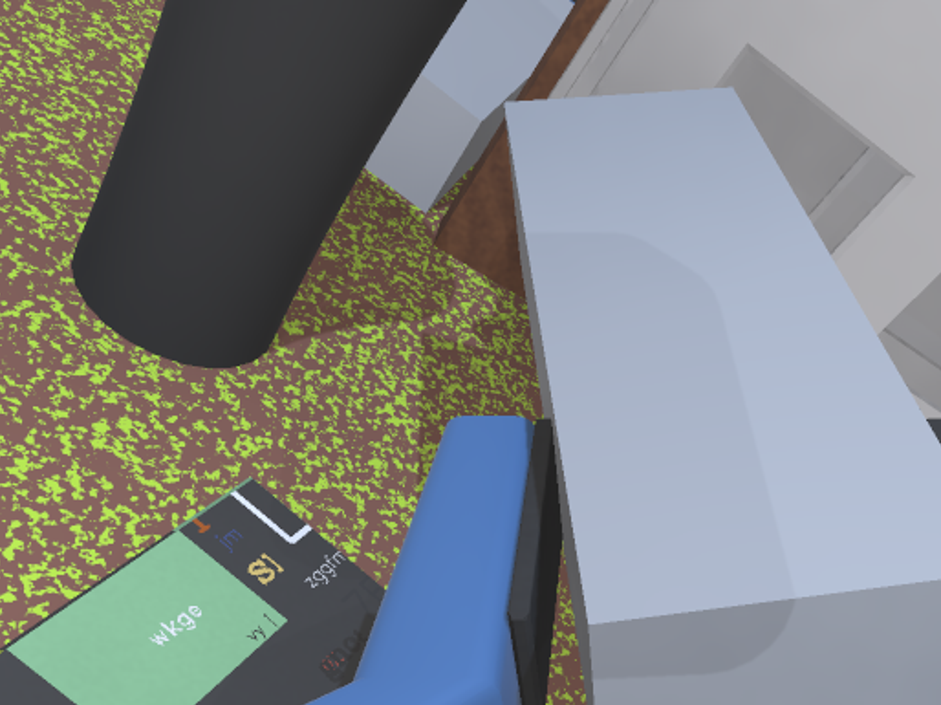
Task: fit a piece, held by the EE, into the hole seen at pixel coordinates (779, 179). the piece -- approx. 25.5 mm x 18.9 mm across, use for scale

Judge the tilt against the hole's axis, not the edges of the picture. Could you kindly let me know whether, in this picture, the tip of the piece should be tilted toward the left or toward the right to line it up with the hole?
The tip should be tilted toward the right.

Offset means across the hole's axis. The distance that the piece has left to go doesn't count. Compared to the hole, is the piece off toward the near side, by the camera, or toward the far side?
Toward the near side, 6.9 mm.

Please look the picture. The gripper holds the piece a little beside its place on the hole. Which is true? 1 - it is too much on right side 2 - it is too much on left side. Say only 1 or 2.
2

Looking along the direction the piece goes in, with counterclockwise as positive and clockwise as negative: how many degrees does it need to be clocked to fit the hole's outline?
-35.9°

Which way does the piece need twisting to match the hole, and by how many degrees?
Clockwise, 35.9°
